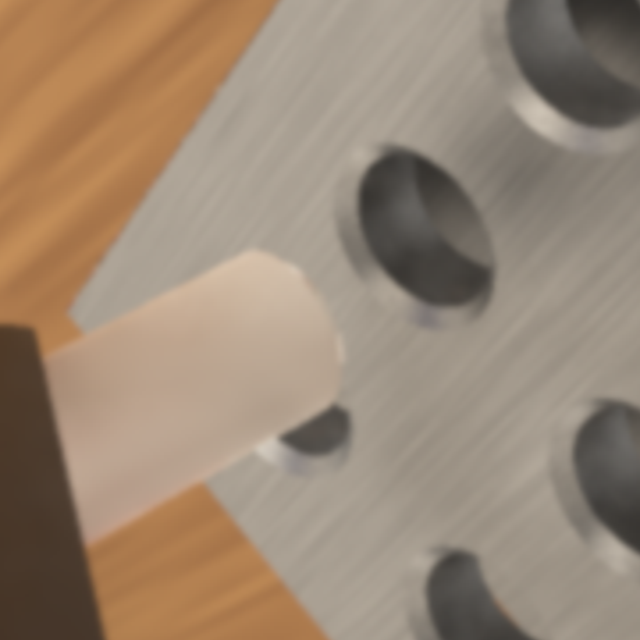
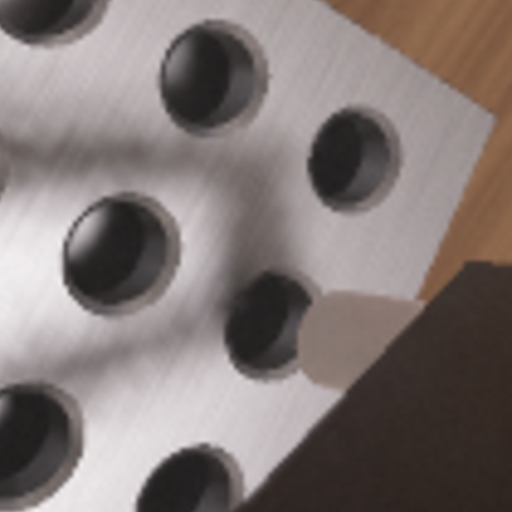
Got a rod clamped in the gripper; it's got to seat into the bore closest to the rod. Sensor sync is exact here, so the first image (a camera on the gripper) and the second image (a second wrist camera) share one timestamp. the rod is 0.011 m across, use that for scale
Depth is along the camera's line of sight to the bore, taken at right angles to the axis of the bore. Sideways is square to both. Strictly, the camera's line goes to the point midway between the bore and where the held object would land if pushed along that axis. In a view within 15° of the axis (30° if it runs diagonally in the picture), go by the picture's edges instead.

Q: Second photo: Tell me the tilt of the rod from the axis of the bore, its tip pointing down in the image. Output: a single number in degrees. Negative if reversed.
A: 7

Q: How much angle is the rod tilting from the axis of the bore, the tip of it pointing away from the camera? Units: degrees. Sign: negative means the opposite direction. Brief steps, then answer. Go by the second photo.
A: Tip at (327, 337)
10 mm back along its center line: (386, 348)
If it were straight, that would be at (374, 355)
The difference has a component of 8.4 px farther from the camera
At about 7.39 px/mm, that's 8.4 / 7.39 = 1.1 mm
Its back end leans asin(1.1 / 10) = 6° that way, so its tip points closer to the camera
Answer: -6

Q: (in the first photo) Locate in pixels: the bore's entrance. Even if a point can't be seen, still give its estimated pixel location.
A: (412, 238)

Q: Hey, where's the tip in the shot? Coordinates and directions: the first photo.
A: (299, 322)

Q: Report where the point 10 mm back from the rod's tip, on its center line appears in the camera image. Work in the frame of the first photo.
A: (177, 389)

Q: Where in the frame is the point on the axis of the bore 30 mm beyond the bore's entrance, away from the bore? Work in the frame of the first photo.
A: (100, 449)

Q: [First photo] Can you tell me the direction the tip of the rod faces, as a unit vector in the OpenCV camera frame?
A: [0.78, -0.31, 0.54]

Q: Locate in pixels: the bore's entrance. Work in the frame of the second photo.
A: (277, 325)

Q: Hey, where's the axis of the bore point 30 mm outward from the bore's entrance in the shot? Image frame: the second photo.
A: (417, 381)

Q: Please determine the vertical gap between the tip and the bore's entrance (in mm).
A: 11.6

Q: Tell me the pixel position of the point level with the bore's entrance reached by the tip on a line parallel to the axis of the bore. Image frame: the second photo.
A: (278, 317)

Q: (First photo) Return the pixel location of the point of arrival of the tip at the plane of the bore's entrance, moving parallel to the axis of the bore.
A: (409, 247)

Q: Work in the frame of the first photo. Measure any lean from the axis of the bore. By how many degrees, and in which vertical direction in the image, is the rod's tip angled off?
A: 5° down

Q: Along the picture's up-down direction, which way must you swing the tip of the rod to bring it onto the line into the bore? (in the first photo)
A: Upward

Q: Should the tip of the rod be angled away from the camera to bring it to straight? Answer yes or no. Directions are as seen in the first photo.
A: yes
